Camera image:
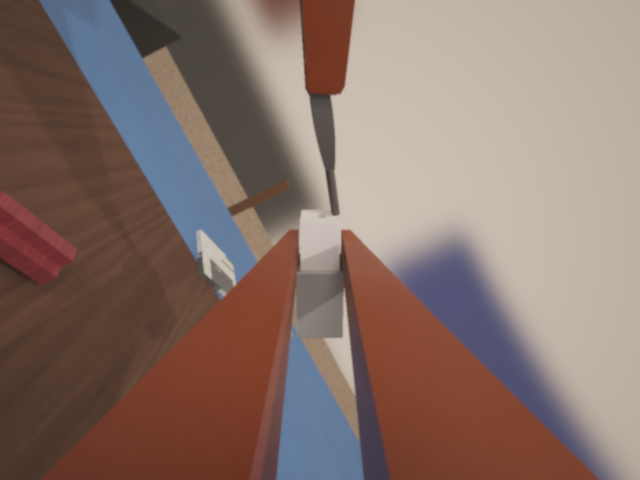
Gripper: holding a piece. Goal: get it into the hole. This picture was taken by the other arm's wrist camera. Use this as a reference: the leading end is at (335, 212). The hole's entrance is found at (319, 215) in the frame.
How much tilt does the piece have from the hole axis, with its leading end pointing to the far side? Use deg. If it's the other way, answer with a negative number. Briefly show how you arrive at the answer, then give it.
If it were straight, the piece would be seen about 75° from end-on
It's seen about 65° from end-on
Its rear end leans 75 - 65 = 10° to the near side, so its leading end points to the far side
So: 10

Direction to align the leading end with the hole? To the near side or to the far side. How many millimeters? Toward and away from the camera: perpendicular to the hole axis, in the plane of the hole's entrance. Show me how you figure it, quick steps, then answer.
Leading end at (335, 212), hole at (319, 215)
Gap along the axis ≈ 0.6 mm
Pushed straight in, it lands at (335, 214)
Its miss has a component of 1.1 px to the far side
Scale that way ≈ 0.82 px/mm
Offset = 1.1 / 0.82 = 1.3 mm
So: near side, 1.3 mm
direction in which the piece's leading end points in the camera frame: [0.14, 0.86, 0.48]
